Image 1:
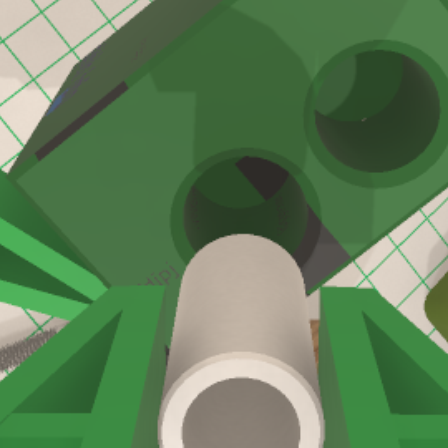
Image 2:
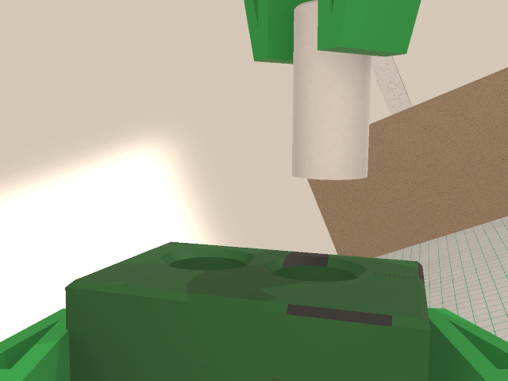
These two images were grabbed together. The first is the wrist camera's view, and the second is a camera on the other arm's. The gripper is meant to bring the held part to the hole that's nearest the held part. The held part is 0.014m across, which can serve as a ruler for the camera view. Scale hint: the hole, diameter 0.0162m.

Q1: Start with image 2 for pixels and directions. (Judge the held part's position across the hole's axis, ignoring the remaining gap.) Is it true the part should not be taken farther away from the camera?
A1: Yes
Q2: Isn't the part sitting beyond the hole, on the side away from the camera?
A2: Yes
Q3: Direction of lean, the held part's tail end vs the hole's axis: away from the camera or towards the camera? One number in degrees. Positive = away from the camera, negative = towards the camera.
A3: -3.2
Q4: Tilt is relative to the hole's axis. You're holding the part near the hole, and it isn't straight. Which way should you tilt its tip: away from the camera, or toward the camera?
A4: toward
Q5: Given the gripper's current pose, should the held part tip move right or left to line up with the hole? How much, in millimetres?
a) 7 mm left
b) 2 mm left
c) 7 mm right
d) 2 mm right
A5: b
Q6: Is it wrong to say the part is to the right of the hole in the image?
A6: No
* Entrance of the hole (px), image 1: (246, 220)
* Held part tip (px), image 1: (242, 294)
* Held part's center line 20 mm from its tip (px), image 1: (241, 376)
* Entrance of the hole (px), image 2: (314, 267)
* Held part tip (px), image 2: (329, 175)
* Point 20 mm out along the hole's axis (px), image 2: (317, 162)
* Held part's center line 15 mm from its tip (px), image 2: (331, 93)
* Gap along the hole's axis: 18 mm
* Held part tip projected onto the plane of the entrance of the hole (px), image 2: (326, 267)
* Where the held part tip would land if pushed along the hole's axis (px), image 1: (238, 236)
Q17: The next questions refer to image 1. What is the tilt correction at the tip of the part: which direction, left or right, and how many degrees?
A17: Left, 2.0°
